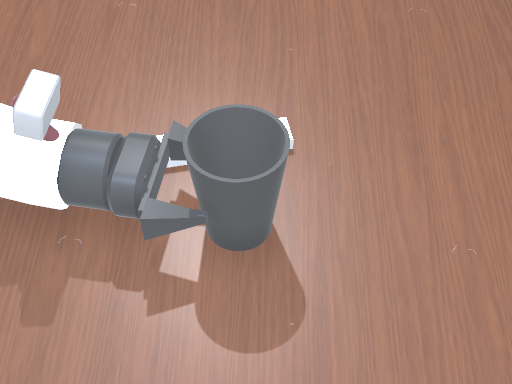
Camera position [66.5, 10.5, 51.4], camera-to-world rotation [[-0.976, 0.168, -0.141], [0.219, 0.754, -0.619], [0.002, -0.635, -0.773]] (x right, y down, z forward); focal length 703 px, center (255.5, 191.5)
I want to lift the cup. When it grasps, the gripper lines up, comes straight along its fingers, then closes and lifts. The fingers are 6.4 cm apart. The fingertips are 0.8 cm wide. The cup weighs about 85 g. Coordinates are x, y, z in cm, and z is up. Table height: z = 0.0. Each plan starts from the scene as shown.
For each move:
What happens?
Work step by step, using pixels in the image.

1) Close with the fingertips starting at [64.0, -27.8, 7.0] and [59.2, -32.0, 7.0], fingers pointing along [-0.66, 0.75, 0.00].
Open fingertips: [183, 178] and [230, 133]
Their height above the table: 7.0 cm
Way in: clear.
The fingers overlap it by 0.5 cm from their tips.
They meet a corner or a slope.
That's too steep for friction to hold.
Answer: It slips out as the fingers close.

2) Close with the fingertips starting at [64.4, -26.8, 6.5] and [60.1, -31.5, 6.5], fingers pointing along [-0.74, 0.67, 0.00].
Open fingertips: [180, 192] and [220, 143]
Their height above the table: 6.5 cm
Way in: clear.
The fingers overlap it by 0.5 cm from their tips.
They only catch its edge, so the first finger pushes it aside.
Answer: A finger catches its edge, and pushes it aside.
